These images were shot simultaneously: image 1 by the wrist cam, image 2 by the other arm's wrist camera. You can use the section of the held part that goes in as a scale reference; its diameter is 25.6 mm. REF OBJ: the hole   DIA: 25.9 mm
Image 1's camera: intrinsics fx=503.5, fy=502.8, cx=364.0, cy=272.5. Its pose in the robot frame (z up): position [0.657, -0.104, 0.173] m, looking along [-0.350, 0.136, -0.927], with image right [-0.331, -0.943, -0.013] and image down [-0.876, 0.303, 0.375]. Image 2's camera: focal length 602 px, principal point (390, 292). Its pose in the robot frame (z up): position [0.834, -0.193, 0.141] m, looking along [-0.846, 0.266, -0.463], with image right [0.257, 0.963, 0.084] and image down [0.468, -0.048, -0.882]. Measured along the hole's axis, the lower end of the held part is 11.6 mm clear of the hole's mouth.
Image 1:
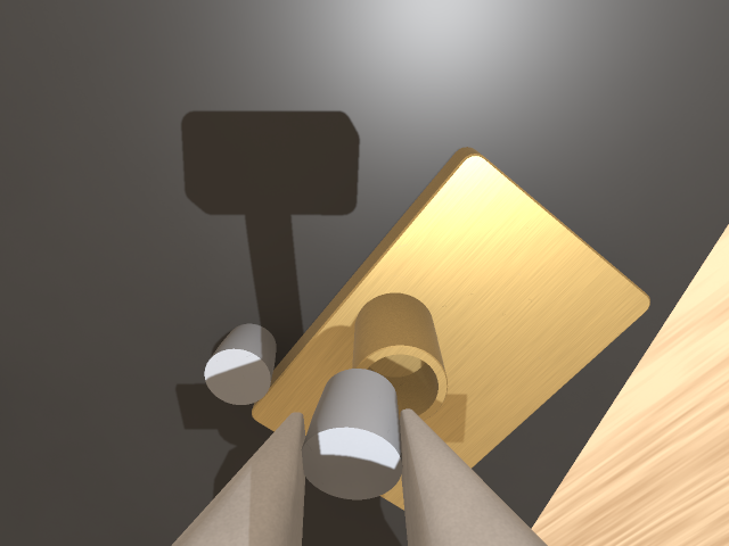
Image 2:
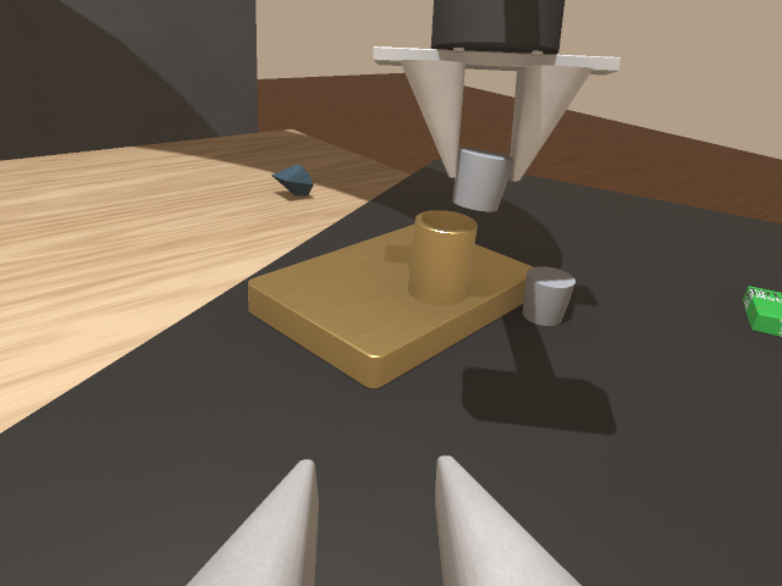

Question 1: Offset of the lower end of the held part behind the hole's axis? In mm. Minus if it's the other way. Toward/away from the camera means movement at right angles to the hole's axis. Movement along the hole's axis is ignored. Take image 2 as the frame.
-3.5

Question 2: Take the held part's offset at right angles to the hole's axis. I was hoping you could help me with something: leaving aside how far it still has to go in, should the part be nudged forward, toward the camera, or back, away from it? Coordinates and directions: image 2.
back

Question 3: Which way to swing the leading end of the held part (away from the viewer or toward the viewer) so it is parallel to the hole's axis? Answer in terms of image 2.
Away

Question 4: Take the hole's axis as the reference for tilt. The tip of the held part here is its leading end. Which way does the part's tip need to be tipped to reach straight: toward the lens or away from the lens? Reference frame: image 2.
Away from the lens, by 7°.

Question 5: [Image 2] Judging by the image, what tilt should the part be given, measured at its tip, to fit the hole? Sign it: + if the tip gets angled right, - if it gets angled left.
4°

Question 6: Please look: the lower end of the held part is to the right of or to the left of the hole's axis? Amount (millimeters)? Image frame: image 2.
13.1 mm right

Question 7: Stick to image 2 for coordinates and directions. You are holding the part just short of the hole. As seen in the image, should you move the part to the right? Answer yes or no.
No
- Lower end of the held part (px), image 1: (360, 397)
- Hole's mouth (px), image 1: (399, 388)
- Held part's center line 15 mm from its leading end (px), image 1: (354, 434)
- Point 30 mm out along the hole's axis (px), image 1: (405, 451)
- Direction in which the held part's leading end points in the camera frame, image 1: [0.09, -0.47, 0.88]
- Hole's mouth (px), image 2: (446, 220)
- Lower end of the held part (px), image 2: (474, 205)
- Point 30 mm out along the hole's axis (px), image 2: (454, 163)
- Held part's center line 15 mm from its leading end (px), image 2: (481, 175)
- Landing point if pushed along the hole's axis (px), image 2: (471, 226)
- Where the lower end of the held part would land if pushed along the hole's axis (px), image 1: (360, 376)

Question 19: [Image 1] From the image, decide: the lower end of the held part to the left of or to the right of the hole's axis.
Left

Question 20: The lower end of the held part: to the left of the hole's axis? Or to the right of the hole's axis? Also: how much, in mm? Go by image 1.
12.6 mm left
